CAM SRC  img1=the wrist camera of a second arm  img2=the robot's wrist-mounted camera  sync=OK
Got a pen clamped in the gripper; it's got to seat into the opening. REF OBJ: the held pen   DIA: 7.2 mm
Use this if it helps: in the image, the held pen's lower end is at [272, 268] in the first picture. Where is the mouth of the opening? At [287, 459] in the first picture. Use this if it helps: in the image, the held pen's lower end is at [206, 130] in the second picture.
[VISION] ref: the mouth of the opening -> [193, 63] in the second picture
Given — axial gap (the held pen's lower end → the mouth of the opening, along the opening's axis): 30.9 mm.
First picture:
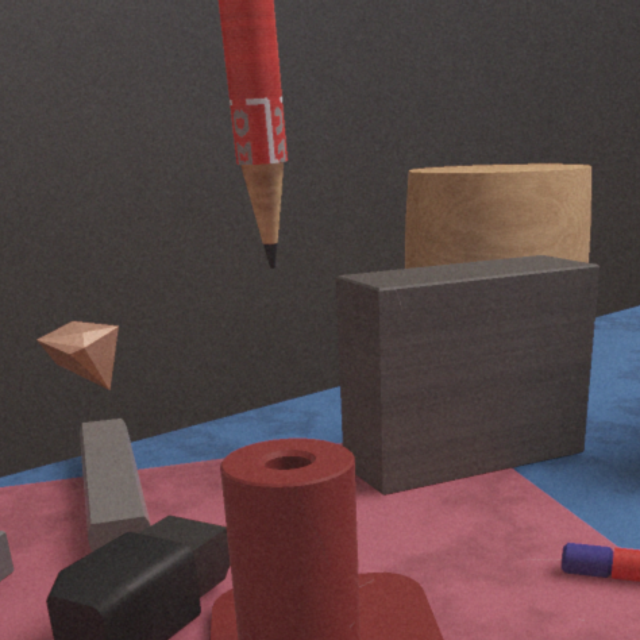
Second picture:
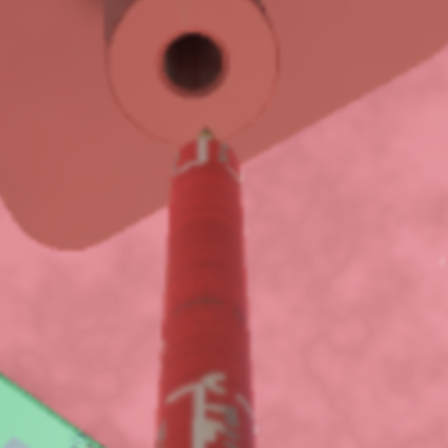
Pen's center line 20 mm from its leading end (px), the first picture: [258, 122]
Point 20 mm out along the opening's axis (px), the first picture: [279, 339]
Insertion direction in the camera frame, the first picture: [0.03, 0.91, 0.41]
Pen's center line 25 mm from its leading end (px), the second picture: [206, 202]
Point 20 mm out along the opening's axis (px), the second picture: [202, 105]
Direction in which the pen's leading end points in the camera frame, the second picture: [-0.01, -0.19, 0.98]
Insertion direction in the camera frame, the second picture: [-0.07, -0.19, 0.98]
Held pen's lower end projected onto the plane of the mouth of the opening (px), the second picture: [191, 62]
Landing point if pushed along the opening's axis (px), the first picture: [286, 459]

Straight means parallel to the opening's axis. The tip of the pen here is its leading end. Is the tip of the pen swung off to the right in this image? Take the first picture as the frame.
Yes.

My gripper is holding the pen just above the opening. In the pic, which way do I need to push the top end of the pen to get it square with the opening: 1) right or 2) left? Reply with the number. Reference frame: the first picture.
1

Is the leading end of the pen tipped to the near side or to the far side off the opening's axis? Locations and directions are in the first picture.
Far side

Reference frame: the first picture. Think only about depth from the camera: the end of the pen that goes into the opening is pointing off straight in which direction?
Away from the camera

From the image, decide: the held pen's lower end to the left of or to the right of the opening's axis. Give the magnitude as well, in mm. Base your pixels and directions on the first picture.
0 mm
